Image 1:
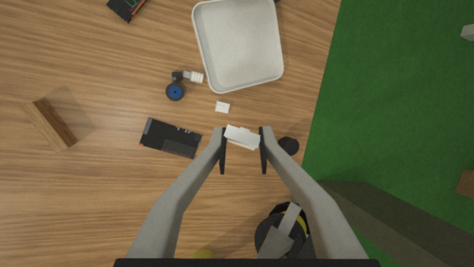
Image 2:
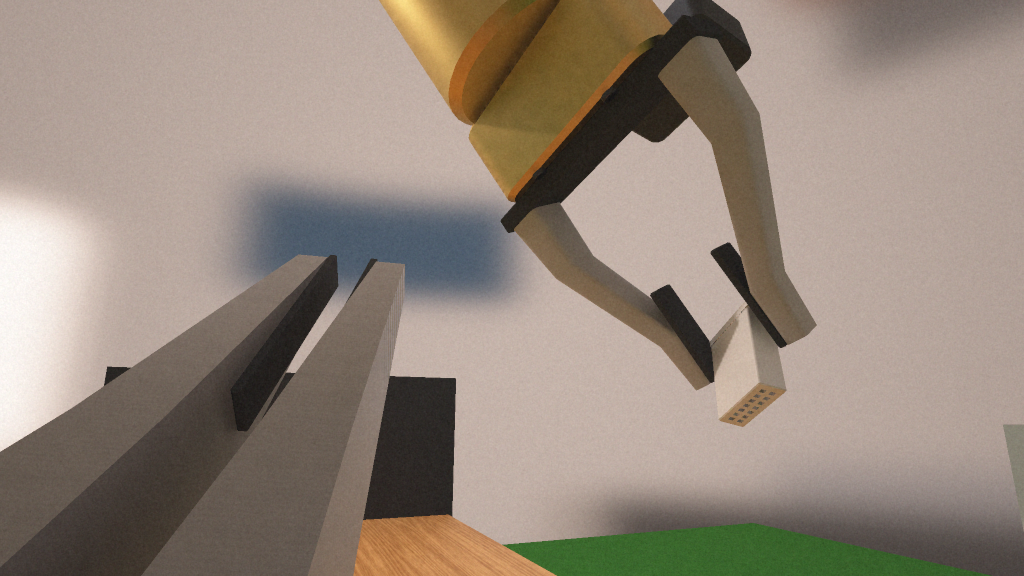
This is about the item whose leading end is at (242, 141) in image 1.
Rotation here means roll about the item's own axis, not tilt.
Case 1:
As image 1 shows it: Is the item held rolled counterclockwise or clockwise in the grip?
Clockwise
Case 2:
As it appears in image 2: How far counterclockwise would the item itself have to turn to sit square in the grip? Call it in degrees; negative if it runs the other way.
-20
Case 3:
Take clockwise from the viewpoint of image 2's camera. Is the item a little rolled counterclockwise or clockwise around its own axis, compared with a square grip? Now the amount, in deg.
20 deg counterclockwise
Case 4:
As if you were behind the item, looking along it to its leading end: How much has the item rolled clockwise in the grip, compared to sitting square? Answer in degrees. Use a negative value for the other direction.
20
